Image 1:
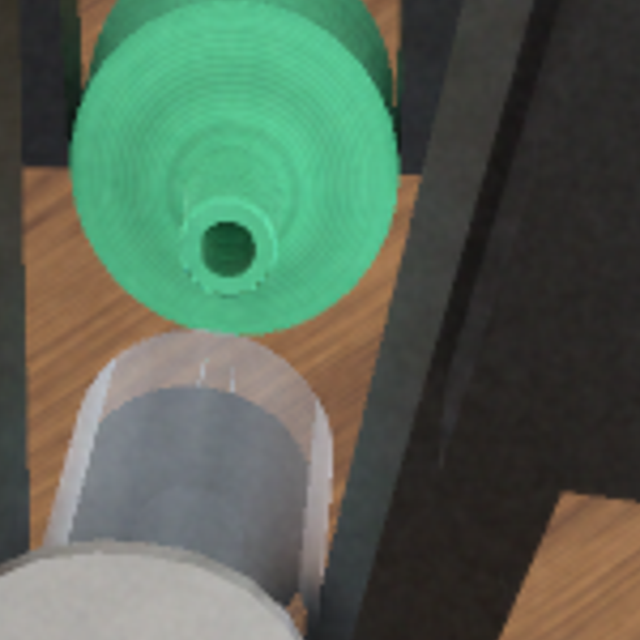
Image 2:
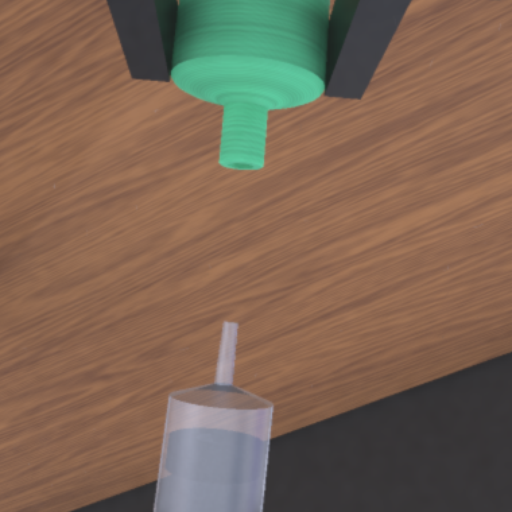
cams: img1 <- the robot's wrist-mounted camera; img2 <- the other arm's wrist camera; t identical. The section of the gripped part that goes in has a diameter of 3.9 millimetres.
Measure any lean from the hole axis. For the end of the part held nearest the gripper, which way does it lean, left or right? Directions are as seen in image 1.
left

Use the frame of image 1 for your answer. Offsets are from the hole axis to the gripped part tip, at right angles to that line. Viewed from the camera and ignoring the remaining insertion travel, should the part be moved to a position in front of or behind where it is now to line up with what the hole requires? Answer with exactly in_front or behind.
behind

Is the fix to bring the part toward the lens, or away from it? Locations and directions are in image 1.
Away from the lens, 3 mm.

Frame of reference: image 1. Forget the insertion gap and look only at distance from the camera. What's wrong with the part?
Too close to the camera.
